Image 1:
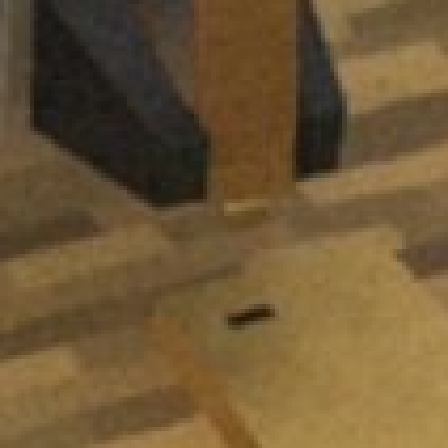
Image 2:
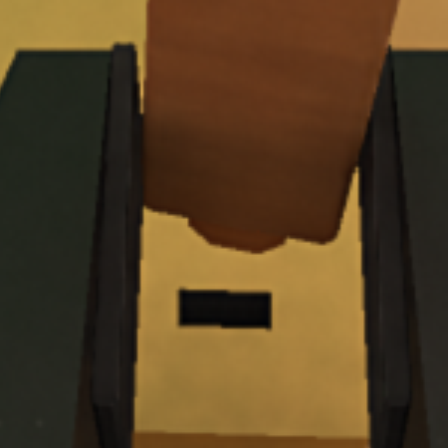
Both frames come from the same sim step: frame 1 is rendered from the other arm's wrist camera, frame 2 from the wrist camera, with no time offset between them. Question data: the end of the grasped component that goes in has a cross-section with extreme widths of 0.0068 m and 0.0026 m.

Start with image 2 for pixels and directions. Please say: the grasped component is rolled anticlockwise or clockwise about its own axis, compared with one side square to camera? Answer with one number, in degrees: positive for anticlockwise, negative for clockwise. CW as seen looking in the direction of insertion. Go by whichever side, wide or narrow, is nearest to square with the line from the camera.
-3
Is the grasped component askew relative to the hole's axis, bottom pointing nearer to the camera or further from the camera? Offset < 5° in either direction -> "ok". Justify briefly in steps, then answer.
Bottom at [236, 241]
20 mm back along its center line: [260, 83]
If it were straight, that would be at [259, 91]
The difference has a component of 8.0 px further from the camera
At about 14.18 px/mm, that's 8.0 / 14.18 = 0.6 mm
Its top leans asin(0.6 / 20) = 2° that way, so its bottom points nearer to the camera
Final answer: ok
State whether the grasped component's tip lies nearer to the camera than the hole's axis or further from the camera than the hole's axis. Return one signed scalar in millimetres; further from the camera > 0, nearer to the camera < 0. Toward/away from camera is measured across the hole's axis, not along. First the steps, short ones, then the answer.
Image 2: bottom at [236, 241], hole at [224, 308]
Image 1: bottom at [245, 228], hole at [250, 316]
Let g be the gap along the axis, d the offset away from image 2's camera, and s the offset to the right in image 2
s ≈ 0.1 mm
In image 2 it looks 4.8 mm out along the axis: 0.42 g + 0.91 d = 4.8
In image 1 it looks 12.8 mm out along the axis: 0.78 g - 0.59 d - 0.19 s = 12.8
Solving: g = 15.1 mm, d = -1.7 mm
Final answer: -1.7
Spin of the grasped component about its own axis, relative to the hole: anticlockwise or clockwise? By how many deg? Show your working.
Across its bottom, its midline runs from [212, 237] to [259, 246]
Matched to the hole, that would run from [212, 240] to [260, 242]
So it's rolled about 10° clockwise
Final answer: 10° clockwise
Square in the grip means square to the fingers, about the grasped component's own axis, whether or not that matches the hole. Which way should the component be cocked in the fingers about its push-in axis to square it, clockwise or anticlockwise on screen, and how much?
anticlockwise, 10°
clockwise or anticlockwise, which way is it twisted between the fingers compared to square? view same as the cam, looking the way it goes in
clockwise
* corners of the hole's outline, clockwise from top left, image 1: [223, 317], [267, 303], [277, 315], [232, 329]
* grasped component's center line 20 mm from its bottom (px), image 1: [244, 113]
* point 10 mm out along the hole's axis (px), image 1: [249, 263]
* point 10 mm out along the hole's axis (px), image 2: [233, 253]
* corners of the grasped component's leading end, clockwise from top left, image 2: [214, 229], [261, 238], [258, 254], [211, 245]
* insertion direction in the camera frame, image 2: [-0.08, 0.47, 0.88]
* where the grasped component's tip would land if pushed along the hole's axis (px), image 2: [223, 328]
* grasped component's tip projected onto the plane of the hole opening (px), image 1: [246, 310]
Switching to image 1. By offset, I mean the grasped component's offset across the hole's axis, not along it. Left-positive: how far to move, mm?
-0.6 mm
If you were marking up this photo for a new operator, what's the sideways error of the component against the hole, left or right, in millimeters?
Left, 0.6 mm
